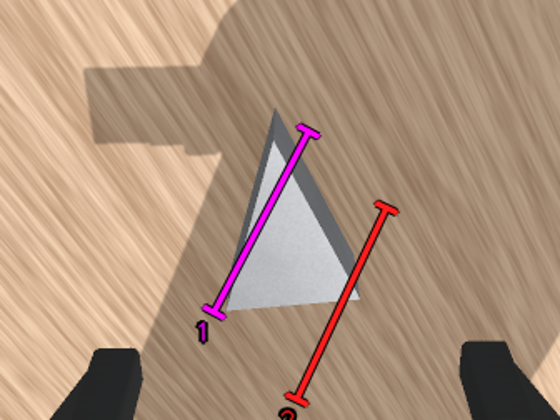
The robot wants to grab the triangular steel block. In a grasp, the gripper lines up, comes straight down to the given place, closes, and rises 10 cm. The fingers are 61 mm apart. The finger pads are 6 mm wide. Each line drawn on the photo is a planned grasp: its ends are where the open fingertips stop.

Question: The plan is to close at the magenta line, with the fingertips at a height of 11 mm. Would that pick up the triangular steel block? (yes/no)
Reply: yes
